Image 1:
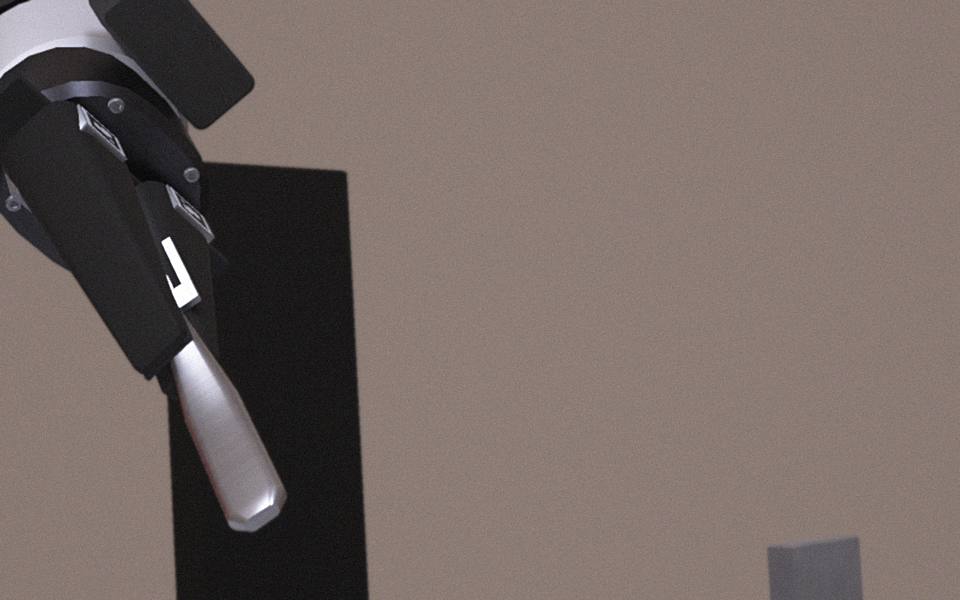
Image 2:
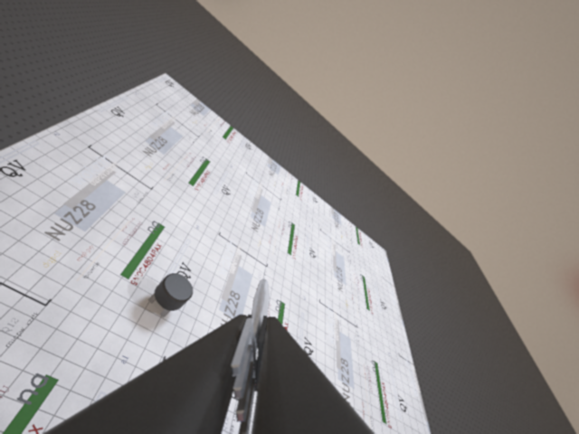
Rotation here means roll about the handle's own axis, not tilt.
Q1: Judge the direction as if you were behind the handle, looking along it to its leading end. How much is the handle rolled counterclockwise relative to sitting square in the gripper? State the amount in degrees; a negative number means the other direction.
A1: 10.2
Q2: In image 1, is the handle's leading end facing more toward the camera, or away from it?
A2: Toward
